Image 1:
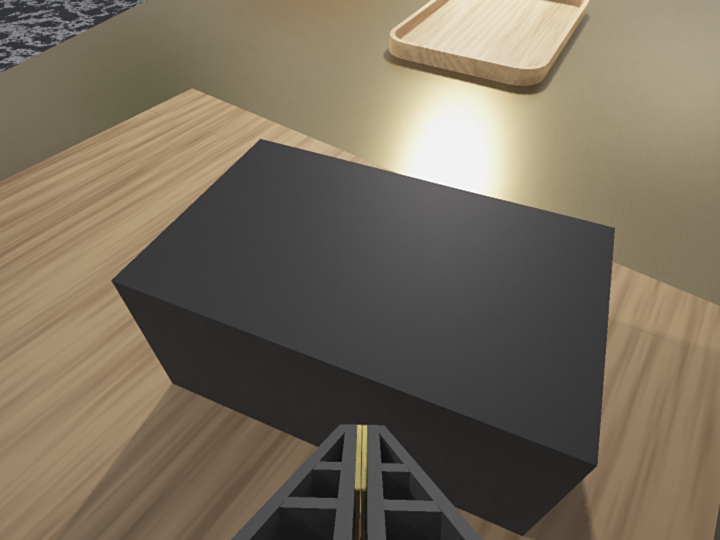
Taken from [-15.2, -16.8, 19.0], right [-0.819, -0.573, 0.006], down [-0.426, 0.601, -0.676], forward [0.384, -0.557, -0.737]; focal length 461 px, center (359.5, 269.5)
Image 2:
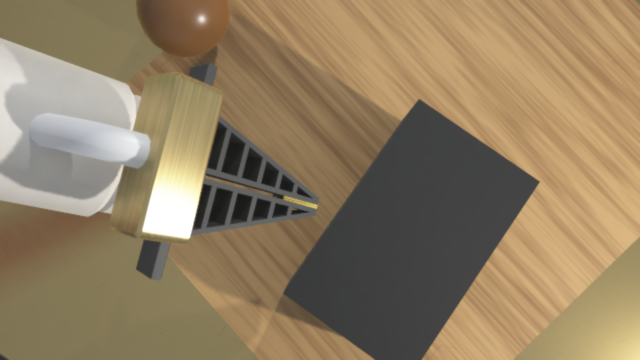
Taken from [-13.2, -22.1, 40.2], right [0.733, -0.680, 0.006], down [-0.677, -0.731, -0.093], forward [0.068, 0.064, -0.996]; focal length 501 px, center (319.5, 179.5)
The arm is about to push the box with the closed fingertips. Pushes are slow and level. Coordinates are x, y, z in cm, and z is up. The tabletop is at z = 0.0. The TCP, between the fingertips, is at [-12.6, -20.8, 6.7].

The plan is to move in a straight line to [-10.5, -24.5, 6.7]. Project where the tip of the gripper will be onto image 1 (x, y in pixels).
[372, 319]

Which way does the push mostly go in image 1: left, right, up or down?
up

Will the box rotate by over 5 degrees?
No.

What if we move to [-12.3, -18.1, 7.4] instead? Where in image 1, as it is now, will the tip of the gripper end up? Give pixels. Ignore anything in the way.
[283, 530]

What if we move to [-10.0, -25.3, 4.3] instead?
[373, 338]

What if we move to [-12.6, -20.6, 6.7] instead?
[356, 455]

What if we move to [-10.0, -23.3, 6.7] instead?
[340, 338]

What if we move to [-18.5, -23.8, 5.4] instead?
[601, 501]

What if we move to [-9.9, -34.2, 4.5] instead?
[473, 209]

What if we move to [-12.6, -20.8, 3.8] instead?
[360, 484]

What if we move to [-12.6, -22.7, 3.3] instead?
[392, 441]
